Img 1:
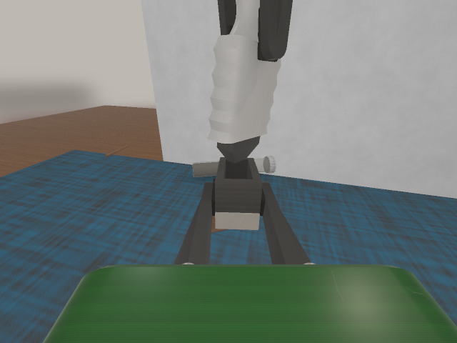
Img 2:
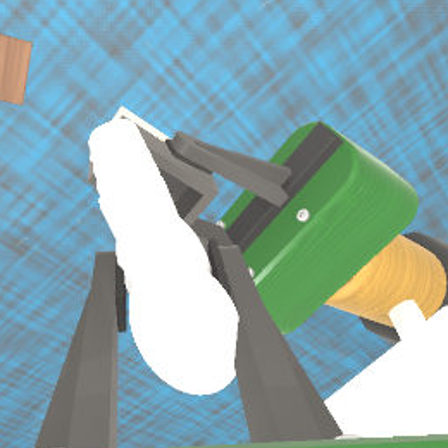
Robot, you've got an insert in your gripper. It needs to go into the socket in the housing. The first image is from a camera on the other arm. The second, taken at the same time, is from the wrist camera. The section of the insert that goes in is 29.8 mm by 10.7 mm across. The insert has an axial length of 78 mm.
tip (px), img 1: (237, 159)
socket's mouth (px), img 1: (237, 167)
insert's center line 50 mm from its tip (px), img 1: (250, 67)
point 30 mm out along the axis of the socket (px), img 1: (239, 112)
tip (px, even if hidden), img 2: (131, 175)
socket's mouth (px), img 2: (154, 187)
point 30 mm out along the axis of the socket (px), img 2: (162, 234)
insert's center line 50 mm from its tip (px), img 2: (160, 254)
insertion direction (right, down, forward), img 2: [-0.06, -0.53, 0.85]
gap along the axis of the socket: 0.17 cm
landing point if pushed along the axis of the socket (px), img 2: (131, 173)
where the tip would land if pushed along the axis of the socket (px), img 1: (237, 162)
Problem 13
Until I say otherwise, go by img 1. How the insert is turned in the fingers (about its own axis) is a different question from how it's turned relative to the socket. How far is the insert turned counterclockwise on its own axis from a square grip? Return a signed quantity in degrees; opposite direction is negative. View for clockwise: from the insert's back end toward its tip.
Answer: 20
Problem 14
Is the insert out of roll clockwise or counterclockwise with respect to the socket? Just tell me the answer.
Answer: clockwise
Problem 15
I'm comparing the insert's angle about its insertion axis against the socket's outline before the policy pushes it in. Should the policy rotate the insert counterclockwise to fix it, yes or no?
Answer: Yes.
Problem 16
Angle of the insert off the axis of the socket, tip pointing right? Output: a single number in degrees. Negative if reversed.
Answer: -6
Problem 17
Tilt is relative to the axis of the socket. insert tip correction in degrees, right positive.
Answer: 6
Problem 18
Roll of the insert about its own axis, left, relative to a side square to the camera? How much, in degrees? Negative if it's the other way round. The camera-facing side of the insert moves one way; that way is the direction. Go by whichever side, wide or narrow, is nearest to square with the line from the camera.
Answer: 30
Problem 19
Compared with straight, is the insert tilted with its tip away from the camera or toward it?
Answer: It's tilted with its tip away from the camera.
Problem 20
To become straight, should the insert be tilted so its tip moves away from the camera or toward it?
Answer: It should be tilted so its tip moves toward the camera.
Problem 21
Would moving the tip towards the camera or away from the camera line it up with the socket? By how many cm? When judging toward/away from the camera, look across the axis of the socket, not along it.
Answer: towards, 0.97 cm
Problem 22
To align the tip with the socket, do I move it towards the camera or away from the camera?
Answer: towards
